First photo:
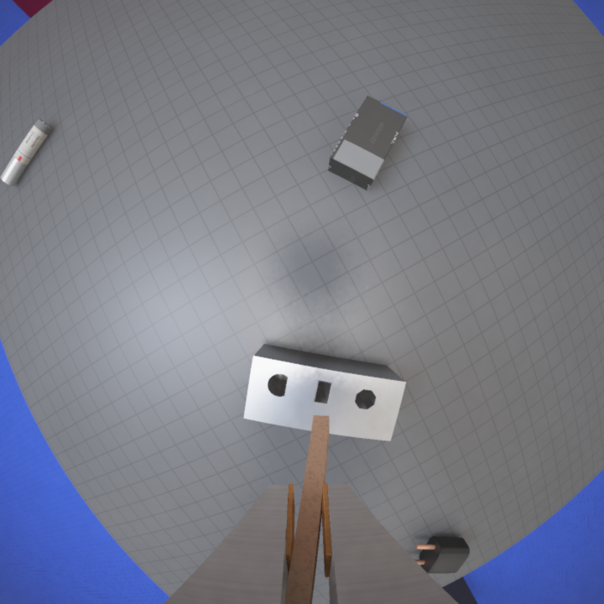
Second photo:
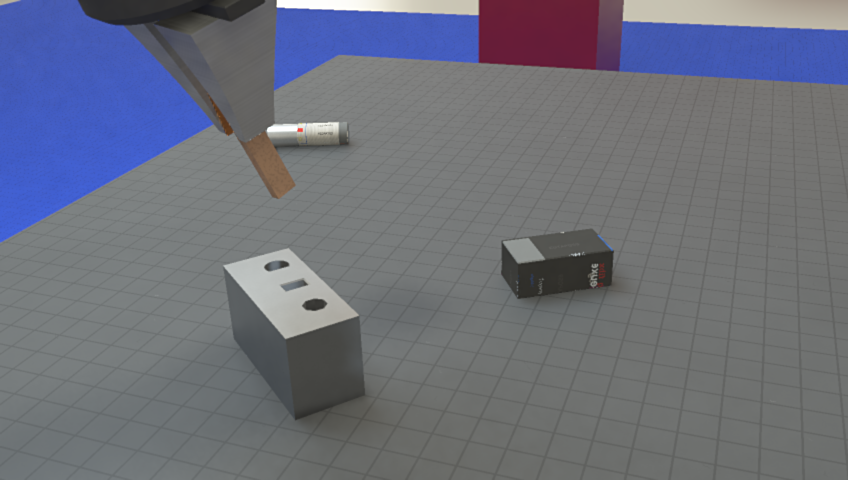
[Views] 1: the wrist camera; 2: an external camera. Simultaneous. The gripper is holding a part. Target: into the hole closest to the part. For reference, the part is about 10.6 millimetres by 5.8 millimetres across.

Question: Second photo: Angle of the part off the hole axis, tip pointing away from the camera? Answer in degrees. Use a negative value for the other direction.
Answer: 5
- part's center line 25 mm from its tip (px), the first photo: [315, 477]

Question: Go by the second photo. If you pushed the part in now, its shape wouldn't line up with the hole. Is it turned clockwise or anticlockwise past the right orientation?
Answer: It's turned anticlockwise past it.

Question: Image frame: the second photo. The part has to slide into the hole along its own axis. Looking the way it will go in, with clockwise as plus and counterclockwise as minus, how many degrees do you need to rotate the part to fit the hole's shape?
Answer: +11°
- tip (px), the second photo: [284, 191]
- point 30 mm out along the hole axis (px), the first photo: [326, 413]
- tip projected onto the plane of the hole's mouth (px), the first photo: [317, 390]
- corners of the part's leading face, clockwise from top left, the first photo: [313, 415], [329, 415], [329, 435], [313, 434]
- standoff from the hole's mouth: 47 mm

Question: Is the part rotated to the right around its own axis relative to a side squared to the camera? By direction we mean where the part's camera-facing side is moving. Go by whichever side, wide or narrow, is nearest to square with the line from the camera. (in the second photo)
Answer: yes
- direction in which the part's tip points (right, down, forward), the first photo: [0.12, -0.38, 0.92]

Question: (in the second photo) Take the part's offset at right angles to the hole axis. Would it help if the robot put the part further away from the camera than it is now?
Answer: No

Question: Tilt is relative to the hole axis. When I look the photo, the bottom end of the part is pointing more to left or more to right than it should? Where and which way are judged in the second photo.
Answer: right

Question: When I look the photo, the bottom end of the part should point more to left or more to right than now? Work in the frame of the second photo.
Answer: left
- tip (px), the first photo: [321, 425]
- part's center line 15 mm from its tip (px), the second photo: [268, 164]
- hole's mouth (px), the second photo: [295, 284]
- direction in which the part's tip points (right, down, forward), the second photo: [0.37, 0.76, 0.53]
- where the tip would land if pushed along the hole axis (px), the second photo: [294, 281]
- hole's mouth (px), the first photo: [322, 393]
